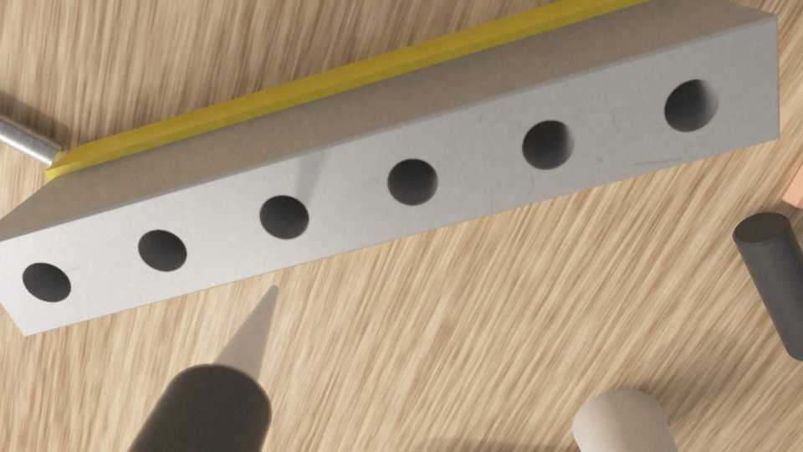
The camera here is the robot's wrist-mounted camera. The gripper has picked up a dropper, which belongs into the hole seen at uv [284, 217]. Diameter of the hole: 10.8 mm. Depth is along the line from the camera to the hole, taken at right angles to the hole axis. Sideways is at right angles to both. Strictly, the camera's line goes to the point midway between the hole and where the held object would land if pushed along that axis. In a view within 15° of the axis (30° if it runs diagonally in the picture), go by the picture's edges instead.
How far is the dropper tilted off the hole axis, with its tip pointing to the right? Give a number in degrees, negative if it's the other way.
4

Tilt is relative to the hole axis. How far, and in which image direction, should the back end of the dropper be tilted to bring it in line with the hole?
4° to the right

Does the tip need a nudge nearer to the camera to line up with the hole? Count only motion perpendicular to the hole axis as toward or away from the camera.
yes

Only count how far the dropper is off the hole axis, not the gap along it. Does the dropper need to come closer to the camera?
Yes.

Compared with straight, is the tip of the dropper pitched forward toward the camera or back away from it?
The tip is pitched back away from the camera.

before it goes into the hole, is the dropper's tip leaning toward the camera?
no

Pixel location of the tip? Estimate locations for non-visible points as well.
(274,289)

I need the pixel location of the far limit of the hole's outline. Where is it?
(277,238)

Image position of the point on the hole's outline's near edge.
(291,196)

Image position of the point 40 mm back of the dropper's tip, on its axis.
(216,413)

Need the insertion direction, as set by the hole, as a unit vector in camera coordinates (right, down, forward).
[-0.01, -0.45, 0.89]

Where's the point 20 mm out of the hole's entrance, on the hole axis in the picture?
(267,265)

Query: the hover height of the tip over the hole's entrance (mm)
9.1 mm

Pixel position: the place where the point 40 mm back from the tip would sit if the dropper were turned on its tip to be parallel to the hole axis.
(228,430)
